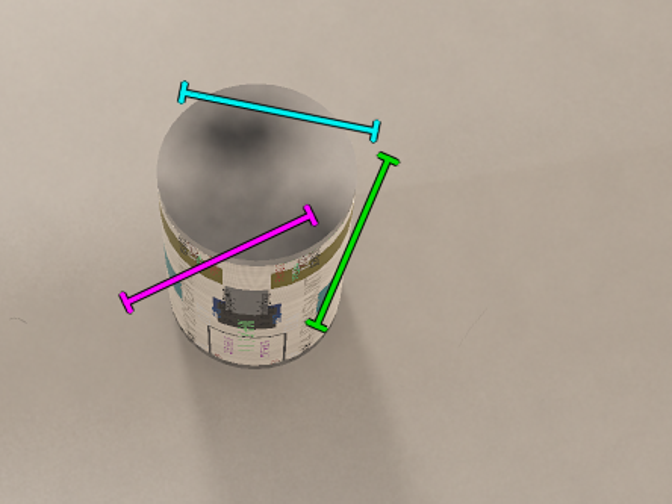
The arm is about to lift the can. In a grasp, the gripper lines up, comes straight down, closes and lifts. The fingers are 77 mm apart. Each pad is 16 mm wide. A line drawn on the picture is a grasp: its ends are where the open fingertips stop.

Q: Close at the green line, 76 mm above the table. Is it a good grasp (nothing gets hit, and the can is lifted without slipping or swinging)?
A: No
